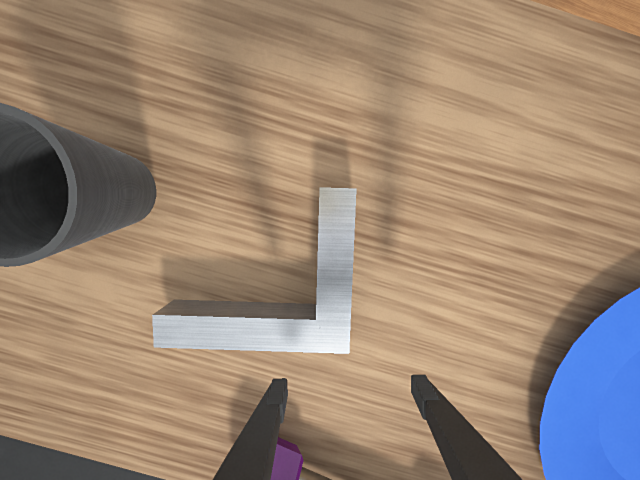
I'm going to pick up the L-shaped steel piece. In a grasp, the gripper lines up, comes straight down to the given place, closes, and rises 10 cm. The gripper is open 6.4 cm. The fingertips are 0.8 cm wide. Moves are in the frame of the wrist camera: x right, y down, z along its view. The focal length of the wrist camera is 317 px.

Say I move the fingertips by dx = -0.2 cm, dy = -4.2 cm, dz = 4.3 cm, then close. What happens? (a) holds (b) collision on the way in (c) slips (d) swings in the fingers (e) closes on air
a

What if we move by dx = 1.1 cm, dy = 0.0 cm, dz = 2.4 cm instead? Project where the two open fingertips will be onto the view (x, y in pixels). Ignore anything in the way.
(310, 368) and (418, 365)

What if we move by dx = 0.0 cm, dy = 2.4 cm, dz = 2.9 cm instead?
(292, 404) and (396, 401)

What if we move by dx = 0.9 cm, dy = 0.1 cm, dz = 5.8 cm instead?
(308, 350) and (399, 347)
